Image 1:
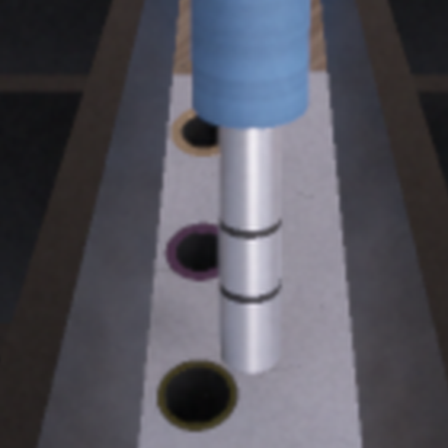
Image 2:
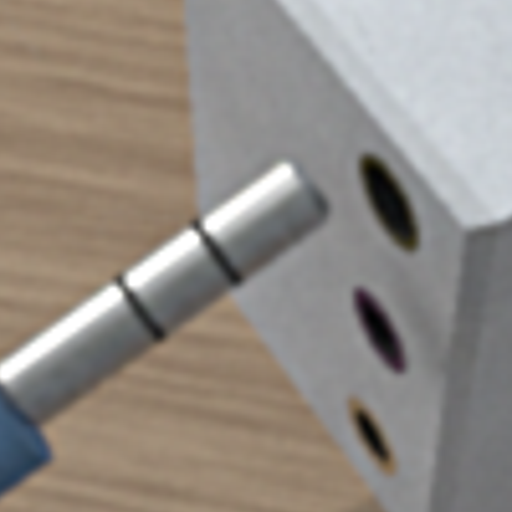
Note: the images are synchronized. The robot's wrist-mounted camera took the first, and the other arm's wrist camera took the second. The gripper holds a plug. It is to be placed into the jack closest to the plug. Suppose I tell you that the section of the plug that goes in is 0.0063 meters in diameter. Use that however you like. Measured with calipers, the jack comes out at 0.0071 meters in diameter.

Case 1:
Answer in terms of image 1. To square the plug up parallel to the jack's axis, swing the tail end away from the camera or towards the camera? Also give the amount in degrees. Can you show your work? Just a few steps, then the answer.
If it were straight, the plug would be seen about 35° from end-on
It's seen about 55° from end-on
Its tail end leans 55 - 35 = 20° away from the camera, so its tip points towards the camera
Answer: towards, 20 deg
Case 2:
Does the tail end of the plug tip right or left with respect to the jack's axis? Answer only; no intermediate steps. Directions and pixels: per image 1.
right
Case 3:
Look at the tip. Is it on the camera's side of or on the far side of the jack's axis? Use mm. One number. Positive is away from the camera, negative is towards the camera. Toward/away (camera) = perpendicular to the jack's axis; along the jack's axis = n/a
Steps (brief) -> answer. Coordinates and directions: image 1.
Image 1: tip at (250, 361), jack at (197, 395)
Image 2: tip at (314, 183), jack at (389, 202)
Let g be the gap along the axis, d the offset away from image 1's camera, and s the offset to the right in image 1
s ≈ 5.8 mm
In image 1 it looks 2.8 mm out along the axis: 0.56 g + 0.82 d - 0.02 s = 2.8
In image 2 it looks 4.6 mm out along the axis: 0.94 g + 0.3 d + 0.19 s = 4.6
Solving: g = 3.3 mm, d = 1.3 mm
Answer: 1.3
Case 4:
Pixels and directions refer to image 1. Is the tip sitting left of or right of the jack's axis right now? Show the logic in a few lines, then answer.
Tip at (250, 361), jack at (197, 395)
Gap along the axis ≈ 3.4 mm
Pushed straight in, it lands at (250, 380)
Its miss has a component of 54.1 px right
Scale that way ≈ 9.4 px/mm
Offset = 54.1 / 9.4 = 5.8 mm
Answer: right
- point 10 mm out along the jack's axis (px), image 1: (193, 336)
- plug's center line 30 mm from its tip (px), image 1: (250, 102)
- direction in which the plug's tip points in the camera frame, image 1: [0.00, 0.96, 0.29]
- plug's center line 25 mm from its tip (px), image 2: (60, 365)
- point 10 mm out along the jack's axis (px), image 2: (281, 258)
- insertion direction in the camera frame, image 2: [0.84, -0.44, 0.32]
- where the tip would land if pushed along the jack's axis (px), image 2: (349, 165)
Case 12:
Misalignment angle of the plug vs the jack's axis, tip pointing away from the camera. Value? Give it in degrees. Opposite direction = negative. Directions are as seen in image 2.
-17
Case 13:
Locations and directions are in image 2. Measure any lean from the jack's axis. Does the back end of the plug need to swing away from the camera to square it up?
No
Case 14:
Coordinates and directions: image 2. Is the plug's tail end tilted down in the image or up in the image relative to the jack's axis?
down
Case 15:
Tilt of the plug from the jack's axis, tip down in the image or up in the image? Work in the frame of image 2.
up
